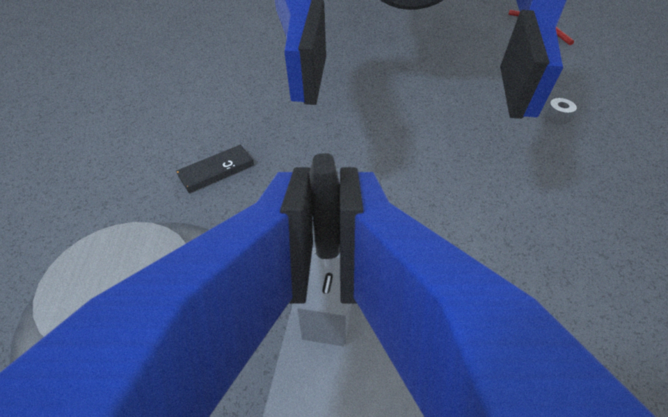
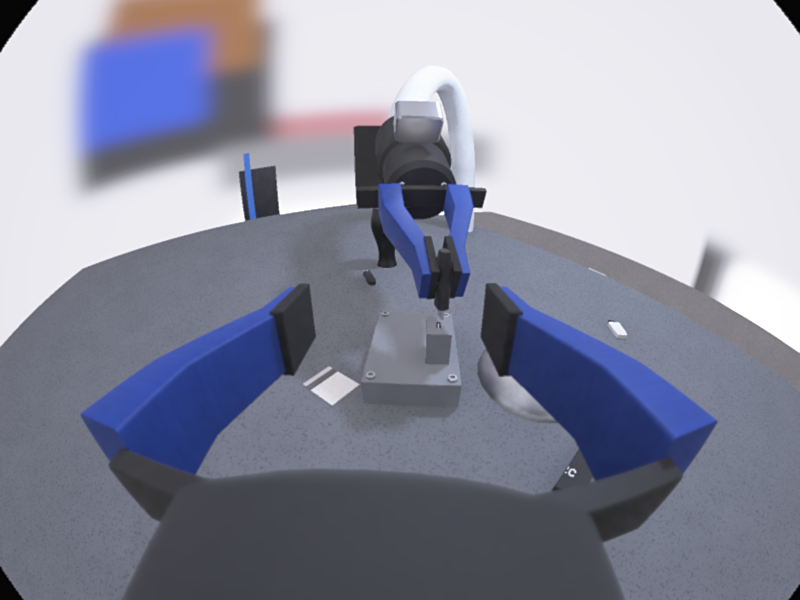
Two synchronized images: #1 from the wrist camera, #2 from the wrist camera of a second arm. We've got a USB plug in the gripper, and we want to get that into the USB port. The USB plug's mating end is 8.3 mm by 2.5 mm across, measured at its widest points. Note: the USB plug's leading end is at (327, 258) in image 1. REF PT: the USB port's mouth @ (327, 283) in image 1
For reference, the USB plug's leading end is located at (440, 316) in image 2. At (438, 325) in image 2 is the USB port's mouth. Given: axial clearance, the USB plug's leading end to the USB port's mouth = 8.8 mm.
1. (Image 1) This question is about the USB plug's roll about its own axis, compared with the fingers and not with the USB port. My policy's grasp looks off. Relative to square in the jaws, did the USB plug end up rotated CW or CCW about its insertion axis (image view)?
CCW
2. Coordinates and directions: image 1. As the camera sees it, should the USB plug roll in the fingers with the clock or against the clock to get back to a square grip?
with the clock
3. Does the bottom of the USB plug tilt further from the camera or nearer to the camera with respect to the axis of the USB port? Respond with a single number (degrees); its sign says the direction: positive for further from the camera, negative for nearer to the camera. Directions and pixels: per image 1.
1
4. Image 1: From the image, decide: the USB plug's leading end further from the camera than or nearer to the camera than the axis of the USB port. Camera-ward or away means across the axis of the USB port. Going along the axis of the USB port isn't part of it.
further
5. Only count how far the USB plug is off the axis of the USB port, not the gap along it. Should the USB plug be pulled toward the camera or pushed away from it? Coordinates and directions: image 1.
pulled
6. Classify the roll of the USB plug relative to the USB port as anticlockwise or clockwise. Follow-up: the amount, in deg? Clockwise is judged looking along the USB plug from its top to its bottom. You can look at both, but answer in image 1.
anticlockwise, 17°
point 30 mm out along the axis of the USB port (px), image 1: (325, 228)
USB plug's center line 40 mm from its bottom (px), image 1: (324, 172)
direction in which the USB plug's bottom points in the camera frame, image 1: [0.00, 0.66, 0.75]
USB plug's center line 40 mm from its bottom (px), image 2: (444, 255)
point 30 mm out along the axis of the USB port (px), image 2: (441, 283)
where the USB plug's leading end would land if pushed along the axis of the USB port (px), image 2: (439, 328)
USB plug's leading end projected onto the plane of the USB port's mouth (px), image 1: (327, 272)
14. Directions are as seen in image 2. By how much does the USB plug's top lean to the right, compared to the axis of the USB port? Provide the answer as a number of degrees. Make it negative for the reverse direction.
0
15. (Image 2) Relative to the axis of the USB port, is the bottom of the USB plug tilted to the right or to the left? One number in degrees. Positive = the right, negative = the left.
0
